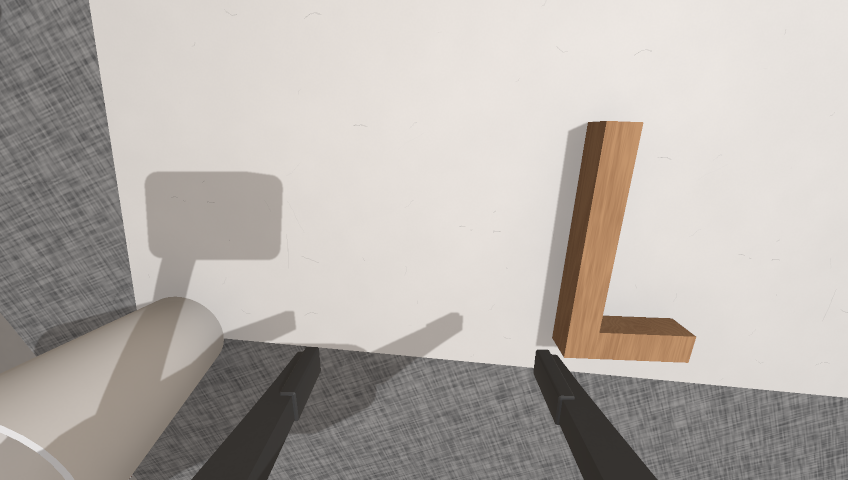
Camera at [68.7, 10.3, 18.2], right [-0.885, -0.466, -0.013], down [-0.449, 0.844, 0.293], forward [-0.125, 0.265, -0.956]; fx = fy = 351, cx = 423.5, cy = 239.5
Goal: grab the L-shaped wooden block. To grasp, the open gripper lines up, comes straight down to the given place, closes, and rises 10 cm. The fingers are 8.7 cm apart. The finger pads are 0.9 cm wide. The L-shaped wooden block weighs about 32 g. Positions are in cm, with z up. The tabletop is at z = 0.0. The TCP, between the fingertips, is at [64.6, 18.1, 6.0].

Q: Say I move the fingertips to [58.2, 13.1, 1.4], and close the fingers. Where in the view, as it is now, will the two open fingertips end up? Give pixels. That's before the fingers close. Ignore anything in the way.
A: [498, 280] and [667, 282]

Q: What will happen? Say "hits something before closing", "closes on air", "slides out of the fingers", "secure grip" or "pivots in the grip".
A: secure grip
